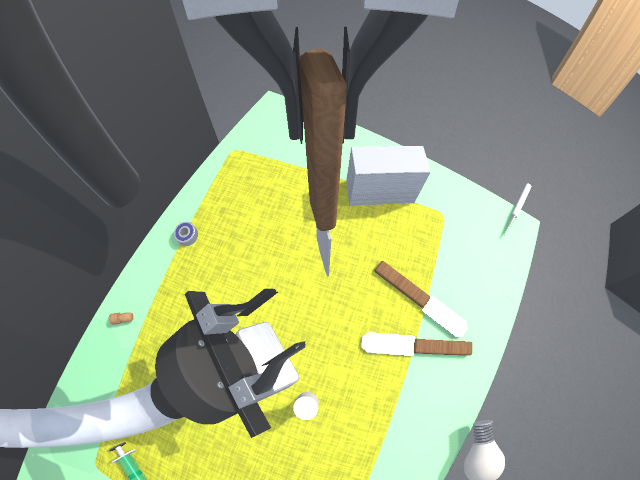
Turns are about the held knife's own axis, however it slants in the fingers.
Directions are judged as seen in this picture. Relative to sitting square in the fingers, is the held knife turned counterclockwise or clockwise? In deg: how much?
Counterclockwise, 15°

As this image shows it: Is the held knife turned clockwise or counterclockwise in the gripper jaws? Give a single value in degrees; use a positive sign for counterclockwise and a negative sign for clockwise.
15
